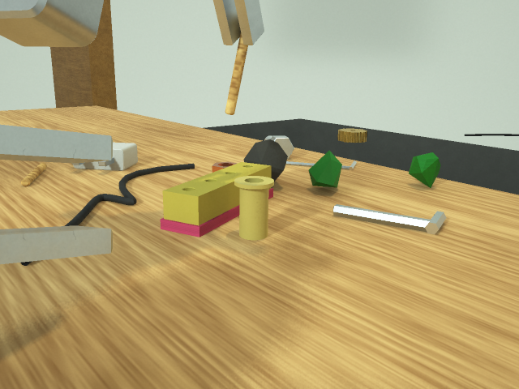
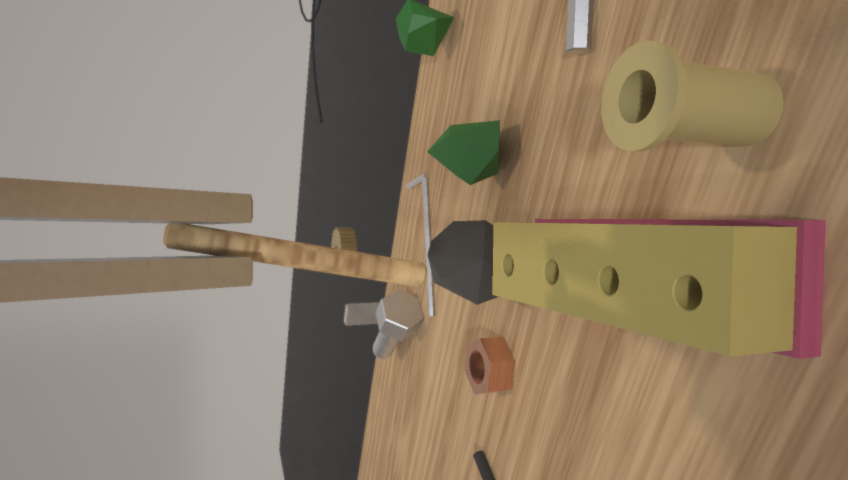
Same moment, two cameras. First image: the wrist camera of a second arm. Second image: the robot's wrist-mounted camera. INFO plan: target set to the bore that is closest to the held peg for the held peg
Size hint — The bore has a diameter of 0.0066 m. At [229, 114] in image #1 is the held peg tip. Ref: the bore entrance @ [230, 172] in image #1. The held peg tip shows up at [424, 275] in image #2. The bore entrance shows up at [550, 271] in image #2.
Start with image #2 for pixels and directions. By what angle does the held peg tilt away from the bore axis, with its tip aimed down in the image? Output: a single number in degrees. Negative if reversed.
+10.1
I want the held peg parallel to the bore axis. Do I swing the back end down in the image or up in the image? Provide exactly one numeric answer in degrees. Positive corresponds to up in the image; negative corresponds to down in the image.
-10.1
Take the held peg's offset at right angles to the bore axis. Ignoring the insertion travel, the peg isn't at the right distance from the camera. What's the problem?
It's too close to the camera.
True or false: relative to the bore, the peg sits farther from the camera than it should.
False
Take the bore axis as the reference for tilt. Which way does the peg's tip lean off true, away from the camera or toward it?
Toward
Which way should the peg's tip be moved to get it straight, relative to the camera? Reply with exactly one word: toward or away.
away
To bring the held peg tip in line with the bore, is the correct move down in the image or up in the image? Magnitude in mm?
0 mm
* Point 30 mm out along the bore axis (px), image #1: [230, 123]
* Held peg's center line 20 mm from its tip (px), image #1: [236, 80]
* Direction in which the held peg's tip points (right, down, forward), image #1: [-0.21, 0.95, 0.24]
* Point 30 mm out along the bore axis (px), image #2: [445, 274]
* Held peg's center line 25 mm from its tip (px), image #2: [318, 258]
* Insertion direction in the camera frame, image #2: [0.93, 0.00, 0.37]
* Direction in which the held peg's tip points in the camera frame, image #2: [0.95, 0.17, 0.26]
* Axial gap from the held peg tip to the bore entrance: 36 mm
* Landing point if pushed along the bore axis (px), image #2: [553, 272]
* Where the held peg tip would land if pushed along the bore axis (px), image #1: [229, 173]
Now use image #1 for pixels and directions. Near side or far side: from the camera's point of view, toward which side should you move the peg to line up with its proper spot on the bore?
Far side
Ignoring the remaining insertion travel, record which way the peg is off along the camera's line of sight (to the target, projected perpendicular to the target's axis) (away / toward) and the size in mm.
Toward, 1 mm
